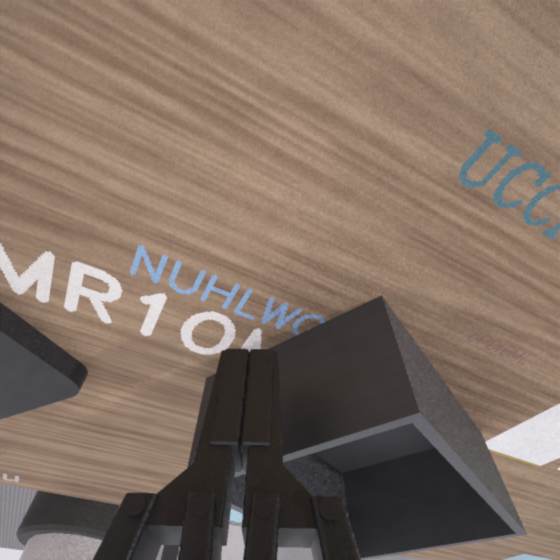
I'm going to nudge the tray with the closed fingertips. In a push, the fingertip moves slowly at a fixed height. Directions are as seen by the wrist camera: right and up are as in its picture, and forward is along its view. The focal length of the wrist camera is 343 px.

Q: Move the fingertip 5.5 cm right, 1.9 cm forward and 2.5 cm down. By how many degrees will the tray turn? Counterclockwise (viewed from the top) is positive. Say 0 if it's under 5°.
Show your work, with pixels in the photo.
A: The push goes from [250, 364] to [386, 413].
In the photo, it goes mostly right.
The center of mass is at [360, 441]. Projected to the push's height, it's at [363, 454].
The push's line passes above the center of mass.
Pushing right, above the center of mass, turns it clockwise.
Answer: -22

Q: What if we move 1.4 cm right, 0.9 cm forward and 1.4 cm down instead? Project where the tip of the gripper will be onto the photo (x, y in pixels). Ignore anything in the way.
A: [287, 396]

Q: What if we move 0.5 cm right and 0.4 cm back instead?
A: [262, 368]

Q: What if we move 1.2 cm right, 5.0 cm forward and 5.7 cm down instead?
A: [283, 454]
